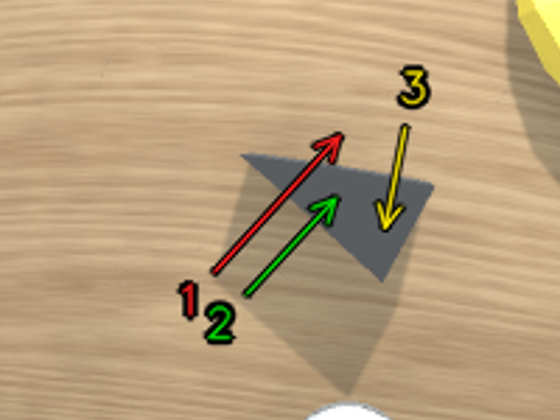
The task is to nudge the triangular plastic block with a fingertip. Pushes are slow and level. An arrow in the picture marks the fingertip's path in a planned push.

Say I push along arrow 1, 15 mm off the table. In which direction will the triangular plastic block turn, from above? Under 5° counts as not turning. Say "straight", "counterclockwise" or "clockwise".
clockwise
